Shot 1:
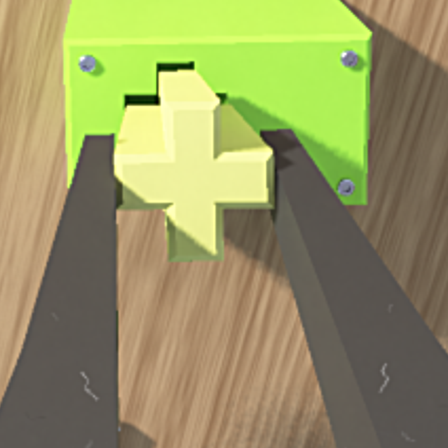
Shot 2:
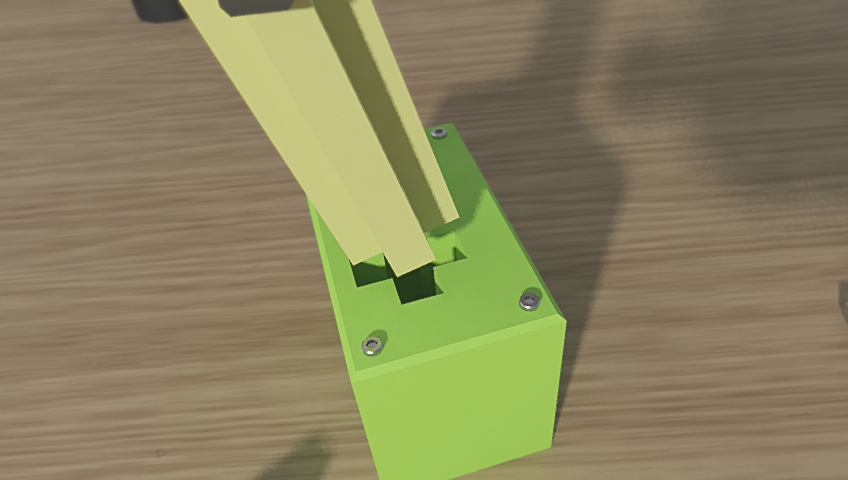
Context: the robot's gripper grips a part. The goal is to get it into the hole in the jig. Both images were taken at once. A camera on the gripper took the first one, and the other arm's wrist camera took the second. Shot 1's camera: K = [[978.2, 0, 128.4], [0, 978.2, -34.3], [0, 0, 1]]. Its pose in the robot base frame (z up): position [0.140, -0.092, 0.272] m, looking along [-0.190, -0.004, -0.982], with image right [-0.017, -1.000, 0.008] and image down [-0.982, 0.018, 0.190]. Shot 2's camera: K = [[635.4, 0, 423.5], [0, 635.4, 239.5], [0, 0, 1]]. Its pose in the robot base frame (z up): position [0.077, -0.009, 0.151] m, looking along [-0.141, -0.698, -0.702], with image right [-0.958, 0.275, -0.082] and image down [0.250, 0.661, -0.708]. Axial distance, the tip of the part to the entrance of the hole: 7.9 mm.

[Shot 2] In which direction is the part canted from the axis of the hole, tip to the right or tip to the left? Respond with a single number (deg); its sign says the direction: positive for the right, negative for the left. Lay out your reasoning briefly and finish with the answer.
Tip at (402, 231)
30 mm back along its center line: (346, 123)
If it were straight, that would be at (384, 108)
The difference has a component of 40.1 px to the left
At about 5.77 px/mm, that's 40.1 / 5.77 = 6.9 mm
Its back end leans asin(6.9 / 30) = 13° that way, so its tip points to the right
=> 13
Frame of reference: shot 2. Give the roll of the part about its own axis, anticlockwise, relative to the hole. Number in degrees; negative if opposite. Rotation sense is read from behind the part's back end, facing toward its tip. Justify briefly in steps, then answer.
Across its tip, its midline runs from (356, 252) to (449, 210)
Matched to the hole, that would run from (356, 252) to (449, 210)
So it's rolled about 0°
=> 0
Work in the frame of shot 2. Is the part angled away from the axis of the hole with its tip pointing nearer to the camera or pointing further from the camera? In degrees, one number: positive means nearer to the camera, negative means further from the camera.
-4
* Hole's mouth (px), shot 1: (175, 111)
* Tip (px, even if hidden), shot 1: (178, 122)
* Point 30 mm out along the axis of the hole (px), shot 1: (183, 160)
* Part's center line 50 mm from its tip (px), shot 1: (187, 154)
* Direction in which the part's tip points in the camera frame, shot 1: [0.02, 0.05, 1.00]
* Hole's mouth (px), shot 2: (407, 258)
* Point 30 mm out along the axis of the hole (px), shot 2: (391, 145)
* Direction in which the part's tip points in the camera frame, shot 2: [0.30, 0.61, 0.73]
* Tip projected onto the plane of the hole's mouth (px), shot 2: (406, 257)
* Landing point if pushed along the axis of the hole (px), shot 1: (176, 111)
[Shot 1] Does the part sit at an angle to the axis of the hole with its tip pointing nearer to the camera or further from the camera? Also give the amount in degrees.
Further, 14°
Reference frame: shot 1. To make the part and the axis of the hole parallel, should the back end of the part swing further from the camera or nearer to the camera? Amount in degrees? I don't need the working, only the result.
Further, 14°
